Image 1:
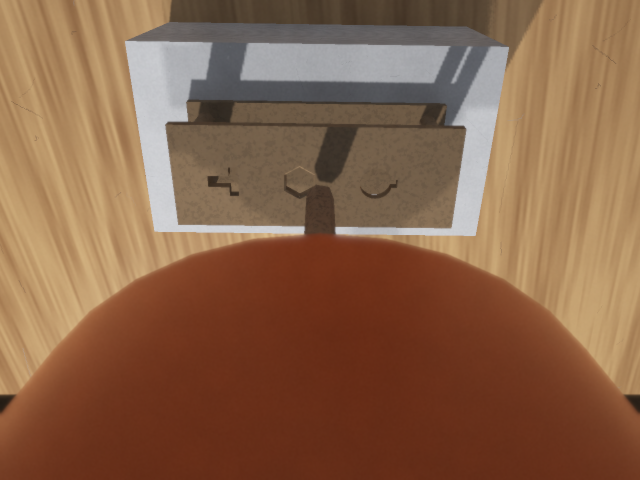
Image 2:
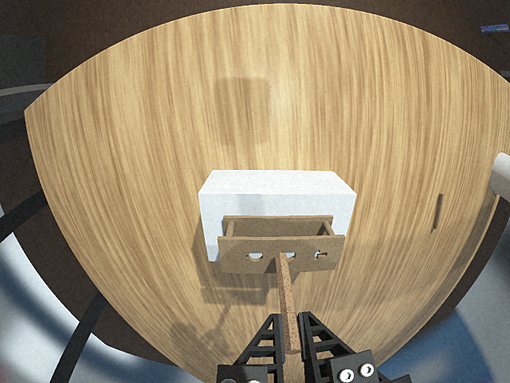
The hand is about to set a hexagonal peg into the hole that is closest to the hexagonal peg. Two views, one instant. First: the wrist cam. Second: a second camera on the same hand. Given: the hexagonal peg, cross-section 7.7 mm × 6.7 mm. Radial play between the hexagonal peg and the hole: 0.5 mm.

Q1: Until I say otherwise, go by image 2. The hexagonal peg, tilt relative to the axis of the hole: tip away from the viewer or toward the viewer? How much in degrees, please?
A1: 0 degrees
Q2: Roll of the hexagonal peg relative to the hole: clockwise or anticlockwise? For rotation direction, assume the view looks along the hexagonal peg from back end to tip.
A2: Anticlockwise
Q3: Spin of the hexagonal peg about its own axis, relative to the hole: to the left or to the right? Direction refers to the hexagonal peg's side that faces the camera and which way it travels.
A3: Left
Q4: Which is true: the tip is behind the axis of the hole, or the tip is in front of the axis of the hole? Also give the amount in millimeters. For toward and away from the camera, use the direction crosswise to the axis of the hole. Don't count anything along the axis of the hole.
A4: In front, 3.9 mm
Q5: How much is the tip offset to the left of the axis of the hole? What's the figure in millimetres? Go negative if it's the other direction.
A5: 5.1
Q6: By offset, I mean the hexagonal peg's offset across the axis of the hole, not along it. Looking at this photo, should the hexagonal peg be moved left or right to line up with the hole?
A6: It should be moved right.
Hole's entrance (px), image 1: [299, 182]
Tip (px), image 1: [320, 196]
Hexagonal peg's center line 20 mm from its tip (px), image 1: [320, 229]
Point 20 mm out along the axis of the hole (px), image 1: [296, 213]
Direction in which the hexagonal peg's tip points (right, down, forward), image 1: [0.00, -0.48, 0.88]
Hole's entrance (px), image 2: [289, 256]
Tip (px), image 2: [281, 256]
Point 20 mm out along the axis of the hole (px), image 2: [293, 280]
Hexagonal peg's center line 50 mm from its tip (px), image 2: [290, 330]
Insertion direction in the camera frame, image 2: [0.01, -0.42, 0.91]
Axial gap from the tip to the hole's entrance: 3.0 mm
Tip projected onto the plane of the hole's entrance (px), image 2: [280, 253]
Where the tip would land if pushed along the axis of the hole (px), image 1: [320, 192]
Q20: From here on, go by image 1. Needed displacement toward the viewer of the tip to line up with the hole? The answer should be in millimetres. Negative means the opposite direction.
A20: 2.5
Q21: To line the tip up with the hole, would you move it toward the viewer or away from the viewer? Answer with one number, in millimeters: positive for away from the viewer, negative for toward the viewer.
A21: -2.5
